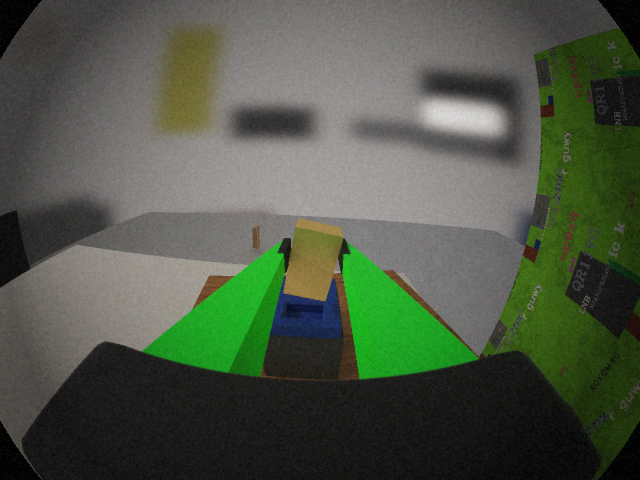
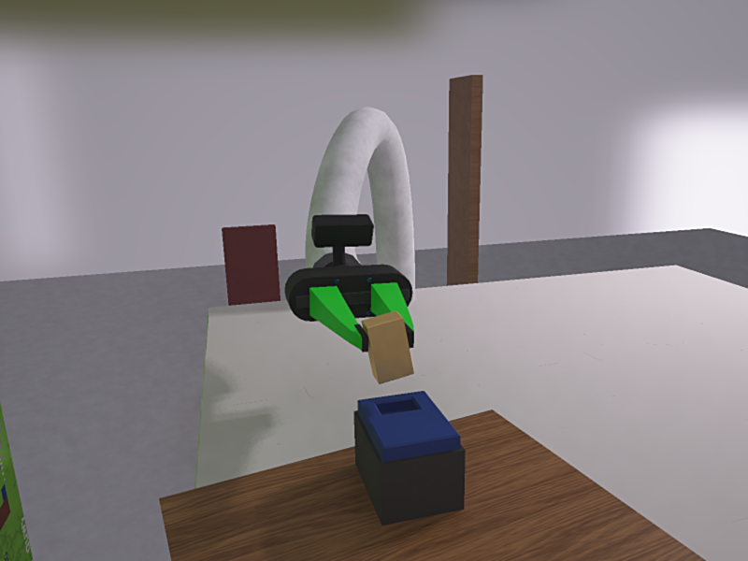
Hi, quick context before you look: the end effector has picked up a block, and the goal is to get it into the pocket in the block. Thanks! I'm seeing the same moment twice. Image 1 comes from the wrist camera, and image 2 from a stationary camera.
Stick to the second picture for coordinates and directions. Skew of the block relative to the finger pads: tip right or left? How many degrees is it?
right, 12°

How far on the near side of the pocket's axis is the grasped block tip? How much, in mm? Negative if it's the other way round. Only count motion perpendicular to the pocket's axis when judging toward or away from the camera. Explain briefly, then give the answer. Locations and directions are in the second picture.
The second picture: tip at [393, 375], pocket at [397, 405]
The first picture: tip at [305, 290], pocket at [304, 309]
Let g be the gap along the axis, d the offset away from the second picture's camera, and s the offset to the right in the second picture
s ≈ -2.8 mm
In the second picture it looks 25.2 mm out along the axis: 0.89 g + 0.46 d = 25.2
In the first picture it looks 14.4 mm out along the axis: 0.81 g - 0.56 d + 0.19 s = 14.4
Solving: g = 24.1 mm, d = 8.2 mm
Answer: -8.2

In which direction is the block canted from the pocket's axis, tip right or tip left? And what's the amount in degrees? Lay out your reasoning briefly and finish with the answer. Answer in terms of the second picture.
Tip at [393, 375]
50 mm back along its center line: [382, 320]
If it were straight, that would be at [392, 319]
The difference has a component of 10.3 px left
At about 1.21 px/mm, that's 10.3 / 1.21 = 8.5 mm
Its upper end leans asin(8.5 / 50) = 10° that way, so its tip points right
Answer: right, 10°
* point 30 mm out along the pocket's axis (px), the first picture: [305, 278]
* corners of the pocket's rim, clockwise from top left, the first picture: [287, 301], [323, 303], [324, 318], [283, 316]
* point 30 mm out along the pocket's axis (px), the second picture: [396, 372]
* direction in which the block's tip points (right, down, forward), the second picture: [0.19, 0.94, 0.29]
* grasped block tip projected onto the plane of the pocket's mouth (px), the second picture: [393, 400]
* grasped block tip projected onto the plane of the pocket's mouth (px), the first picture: [304, 316]
